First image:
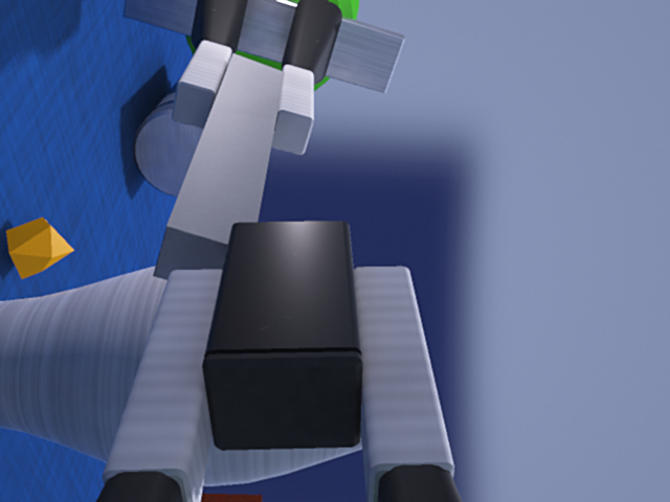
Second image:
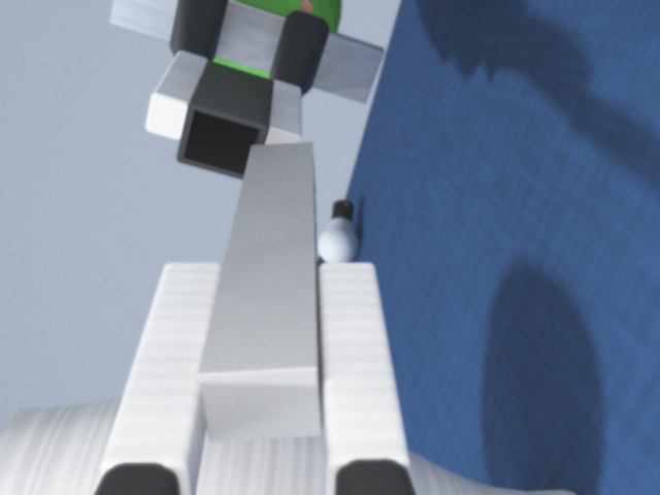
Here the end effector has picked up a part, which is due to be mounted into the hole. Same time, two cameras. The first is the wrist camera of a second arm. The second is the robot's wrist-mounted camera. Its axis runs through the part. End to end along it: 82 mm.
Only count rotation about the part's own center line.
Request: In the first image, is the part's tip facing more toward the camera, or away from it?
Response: toward
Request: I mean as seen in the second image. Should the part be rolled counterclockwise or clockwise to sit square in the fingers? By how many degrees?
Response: clockwise, 4°
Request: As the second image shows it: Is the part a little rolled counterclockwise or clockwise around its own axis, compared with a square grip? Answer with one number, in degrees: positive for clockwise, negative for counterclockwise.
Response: -4
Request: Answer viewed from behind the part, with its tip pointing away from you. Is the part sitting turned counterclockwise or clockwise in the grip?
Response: counterclockwise
